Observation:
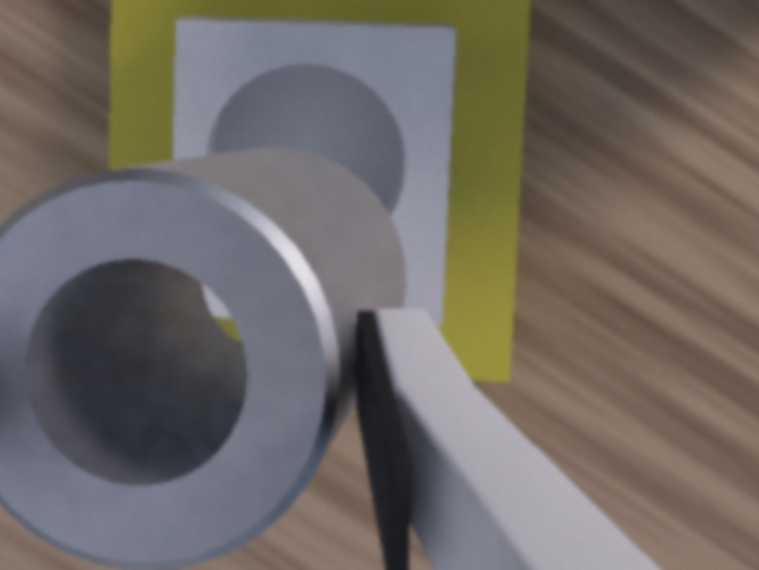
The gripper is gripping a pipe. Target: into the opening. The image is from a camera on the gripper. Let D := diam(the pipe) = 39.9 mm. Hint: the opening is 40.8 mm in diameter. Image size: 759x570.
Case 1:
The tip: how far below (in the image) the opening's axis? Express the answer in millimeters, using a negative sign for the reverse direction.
+6.2
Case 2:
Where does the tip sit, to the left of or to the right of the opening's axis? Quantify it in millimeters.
Left, 1.2 mm
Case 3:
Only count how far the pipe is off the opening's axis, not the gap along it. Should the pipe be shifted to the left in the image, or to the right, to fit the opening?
It should be shifted to the right.
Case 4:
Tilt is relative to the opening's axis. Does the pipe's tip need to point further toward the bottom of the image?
No
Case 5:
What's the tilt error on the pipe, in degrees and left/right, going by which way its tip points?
6° right
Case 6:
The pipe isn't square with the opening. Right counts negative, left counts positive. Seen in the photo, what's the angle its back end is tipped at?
6°
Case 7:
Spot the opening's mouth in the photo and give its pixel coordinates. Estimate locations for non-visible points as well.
x=305, y=164
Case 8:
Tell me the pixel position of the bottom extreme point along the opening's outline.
x=304, y=262
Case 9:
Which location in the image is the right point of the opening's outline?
x=405, y=165
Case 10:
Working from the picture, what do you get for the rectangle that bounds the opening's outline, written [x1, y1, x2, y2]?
[206, 64, 405, 261]
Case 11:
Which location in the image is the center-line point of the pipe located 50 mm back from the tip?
x=208, y=323
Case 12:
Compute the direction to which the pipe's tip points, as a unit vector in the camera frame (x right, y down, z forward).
[0.17, -0.05, 0.98]
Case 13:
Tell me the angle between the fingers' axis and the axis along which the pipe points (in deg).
14 degrees
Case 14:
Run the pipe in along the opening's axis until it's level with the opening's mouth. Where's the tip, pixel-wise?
x=299, y=194
